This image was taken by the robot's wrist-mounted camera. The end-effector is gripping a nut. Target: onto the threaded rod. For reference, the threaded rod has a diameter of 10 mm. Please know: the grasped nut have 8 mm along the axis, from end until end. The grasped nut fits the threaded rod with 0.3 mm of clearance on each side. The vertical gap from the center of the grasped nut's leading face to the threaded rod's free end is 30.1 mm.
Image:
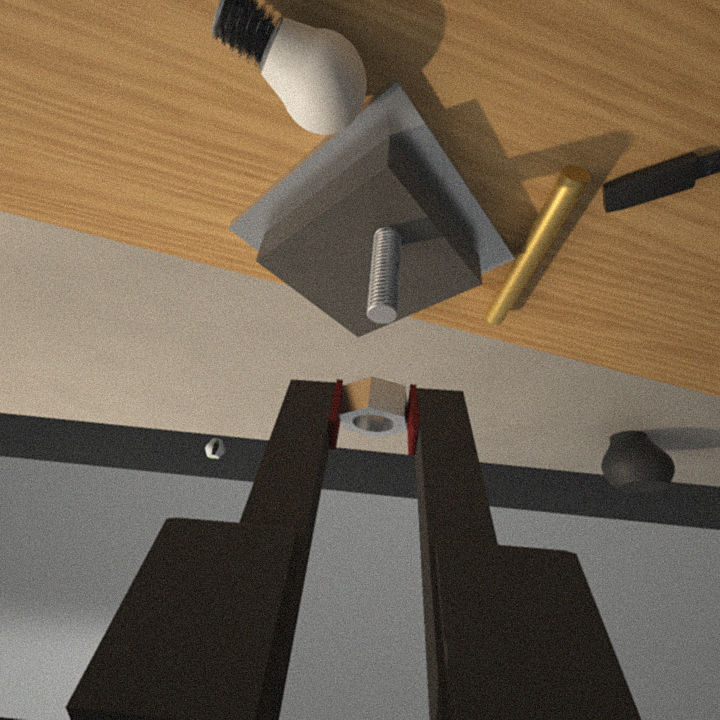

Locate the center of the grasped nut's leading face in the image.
(376, 393)
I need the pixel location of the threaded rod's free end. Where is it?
(382, 314)
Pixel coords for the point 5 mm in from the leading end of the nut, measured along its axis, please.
(374, 410)
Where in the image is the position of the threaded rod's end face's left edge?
(366, 313)
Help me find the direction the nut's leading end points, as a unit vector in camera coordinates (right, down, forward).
[0.10, -0.84, 0.53]
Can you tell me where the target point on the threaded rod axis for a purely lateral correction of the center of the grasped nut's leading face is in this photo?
(375, 401)
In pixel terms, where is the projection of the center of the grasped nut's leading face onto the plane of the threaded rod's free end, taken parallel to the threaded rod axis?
(382, 304)
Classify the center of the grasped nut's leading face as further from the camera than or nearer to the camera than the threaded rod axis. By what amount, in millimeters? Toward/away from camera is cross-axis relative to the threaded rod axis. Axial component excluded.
nearer, 5 mm
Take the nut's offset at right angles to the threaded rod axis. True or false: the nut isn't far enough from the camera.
True
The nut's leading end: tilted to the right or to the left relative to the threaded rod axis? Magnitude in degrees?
right, 1°
